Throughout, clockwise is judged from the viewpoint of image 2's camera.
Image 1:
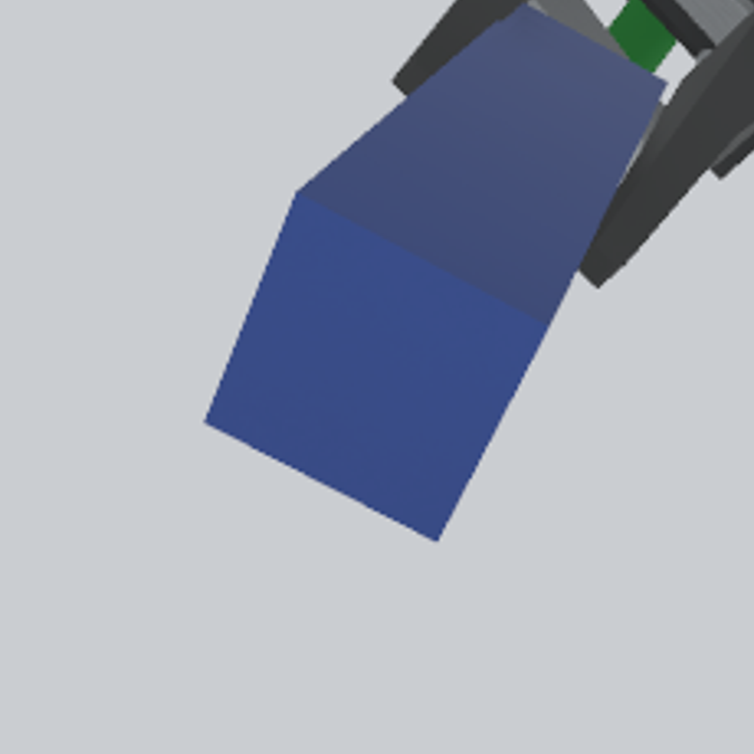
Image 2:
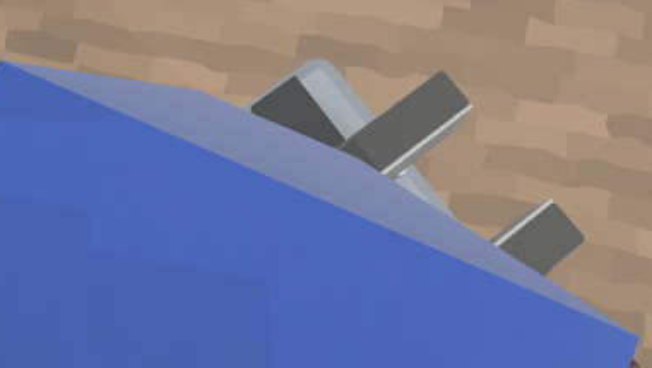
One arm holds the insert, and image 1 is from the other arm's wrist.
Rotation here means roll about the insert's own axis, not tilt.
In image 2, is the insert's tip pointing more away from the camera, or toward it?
Away
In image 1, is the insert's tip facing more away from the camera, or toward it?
Toward
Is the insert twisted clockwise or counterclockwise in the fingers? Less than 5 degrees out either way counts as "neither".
Clockwise
